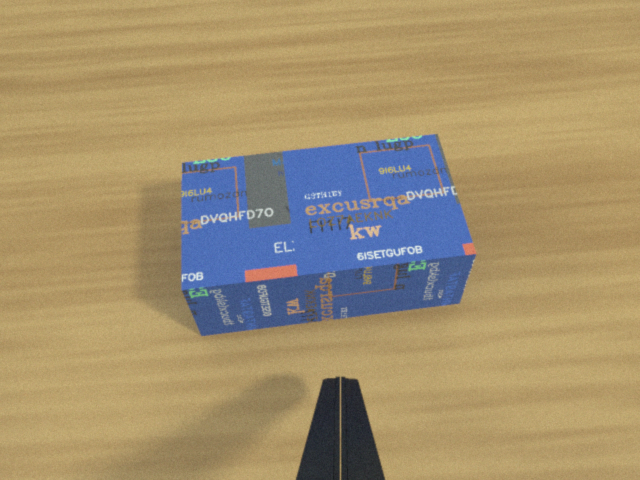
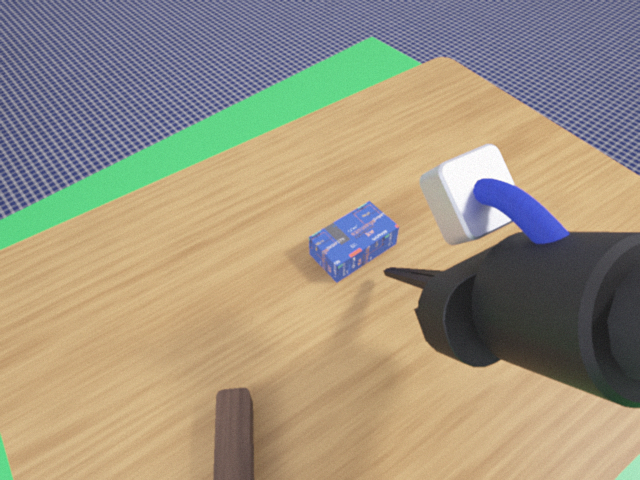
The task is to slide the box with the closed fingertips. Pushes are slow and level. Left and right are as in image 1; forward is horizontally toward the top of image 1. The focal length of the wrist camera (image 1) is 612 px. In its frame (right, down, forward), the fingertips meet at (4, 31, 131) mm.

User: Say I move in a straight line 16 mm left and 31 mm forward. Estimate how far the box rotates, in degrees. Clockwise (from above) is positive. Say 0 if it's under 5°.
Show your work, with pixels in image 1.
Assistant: The push goes from (340, 386) to (273, 266).
In image 1, it goes mostly up.
The center of mass is at (321, 233). Projected to the push's height, it's at (321, 225).
The push's line passes left of the center of mass.
Pushing up, left of the center of mass, turns it clockwise.
Answer: 14
